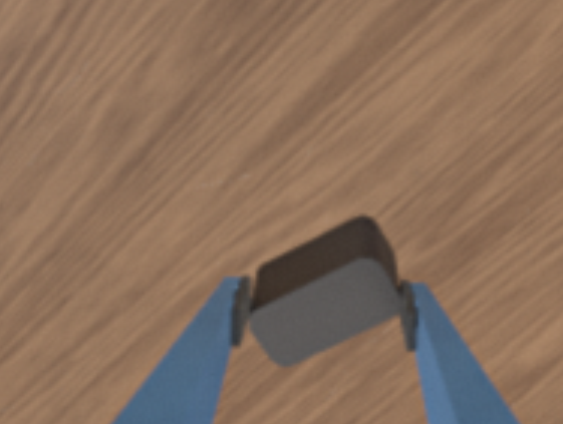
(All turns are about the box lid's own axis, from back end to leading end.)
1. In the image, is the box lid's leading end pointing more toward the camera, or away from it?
Away
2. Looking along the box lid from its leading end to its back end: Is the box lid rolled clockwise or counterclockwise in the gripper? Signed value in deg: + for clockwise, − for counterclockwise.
31
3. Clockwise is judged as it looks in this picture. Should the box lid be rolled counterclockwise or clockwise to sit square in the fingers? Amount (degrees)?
31° clockwise
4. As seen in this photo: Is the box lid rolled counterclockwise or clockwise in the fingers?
Counterclockwise
